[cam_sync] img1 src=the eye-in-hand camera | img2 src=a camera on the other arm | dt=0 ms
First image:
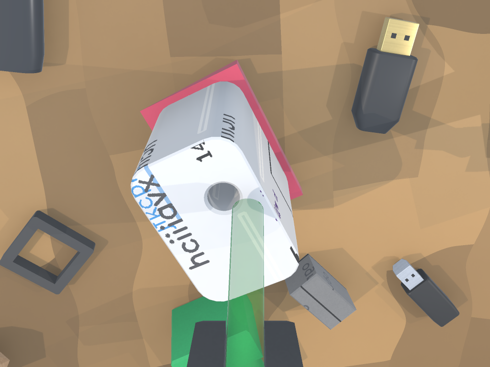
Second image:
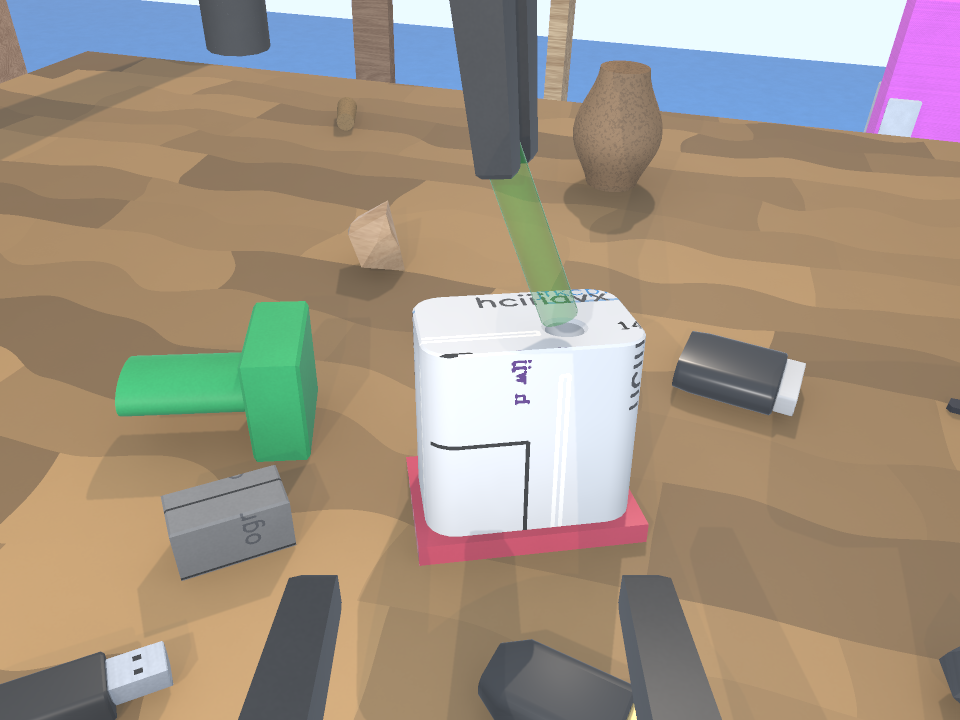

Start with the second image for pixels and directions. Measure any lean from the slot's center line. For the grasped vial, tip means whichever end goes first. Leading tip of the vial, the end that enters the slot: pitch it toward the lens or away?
Away

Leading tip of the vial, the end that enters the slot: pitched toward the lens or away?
Toward the lens

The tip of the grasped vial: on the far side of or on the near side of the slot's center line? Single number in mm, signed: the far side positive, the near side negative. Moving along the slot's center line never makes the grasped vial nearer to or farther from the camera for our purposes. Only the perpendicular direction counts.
-7

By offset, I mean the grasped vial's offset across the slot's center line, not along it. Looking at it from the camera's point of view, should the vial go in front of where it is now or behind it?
behind

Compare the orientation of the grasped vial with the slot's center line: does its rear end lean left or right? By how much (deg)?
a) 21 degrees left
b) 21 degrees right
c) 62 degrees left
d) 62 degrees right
a
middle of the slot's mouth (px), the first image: (223, 198)
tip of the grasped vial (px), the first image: (247, 207)
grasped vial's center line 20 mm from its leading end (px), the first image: (246, 267)
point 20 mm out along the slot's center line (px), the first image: (220, 236)
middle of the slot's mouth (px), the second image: (564, 327)
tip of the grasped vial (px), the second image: (560, 319)
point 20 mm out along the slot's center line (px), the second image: (569, 250)
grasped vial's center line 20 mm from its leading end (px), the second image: (532, 240)
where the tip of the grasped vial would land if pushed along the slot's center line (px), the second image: (559, 339)
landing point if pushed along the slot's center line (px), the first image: (247, 198)

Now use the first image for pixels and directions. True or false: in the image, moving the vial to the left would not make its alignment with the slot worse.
True

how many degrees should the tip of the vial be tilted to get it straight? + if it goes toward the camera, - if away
-22°

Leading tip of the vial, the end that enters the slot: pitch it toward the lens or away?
Away
